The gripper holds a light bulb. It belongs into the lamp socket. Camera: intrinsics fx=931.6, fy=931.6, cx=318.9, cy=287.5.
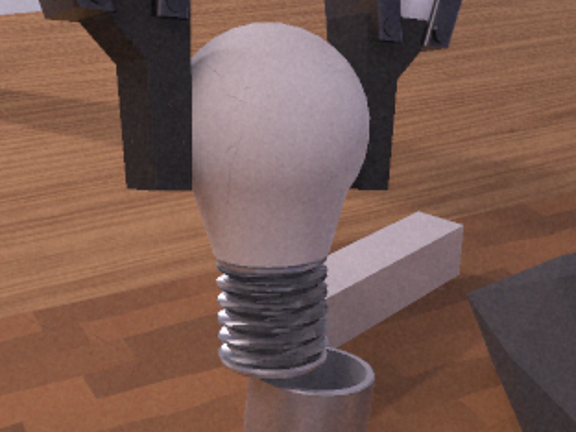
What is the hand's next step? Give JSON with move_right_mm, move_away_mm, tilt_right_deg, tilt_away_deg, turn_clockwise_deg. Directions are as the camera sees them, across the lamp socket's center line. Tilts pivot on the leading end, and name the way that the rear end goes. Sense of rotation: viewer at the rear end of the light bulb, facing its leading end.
{"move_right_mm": 9.3, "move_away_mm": 6.1, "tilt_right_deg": 6, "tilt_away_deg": -1, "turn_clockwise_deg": 0}
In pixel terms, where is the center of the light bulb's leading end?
[274, 359]
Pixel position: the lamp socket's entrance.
[312, 367]
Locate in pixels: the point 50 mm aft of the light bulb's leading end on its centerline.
[269, 144]
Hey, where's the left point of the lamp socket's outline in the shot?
[257, 361]
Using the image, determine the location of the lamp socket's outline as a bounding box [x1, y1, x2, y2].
[257, 346, 366, 390]
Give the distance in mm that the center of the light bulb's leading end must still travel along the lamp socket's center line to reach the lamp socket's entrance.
3 mm
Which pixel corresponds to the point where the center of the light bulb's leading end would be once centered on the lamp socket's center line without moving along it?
[313, 353]
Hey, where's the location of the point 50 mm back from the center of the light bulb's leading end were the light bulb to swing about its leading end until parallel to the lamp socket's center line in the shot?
[295, 146]
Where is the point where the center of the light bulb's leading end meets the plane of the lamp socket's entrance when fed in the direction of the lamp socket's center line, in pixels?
[272, 373]
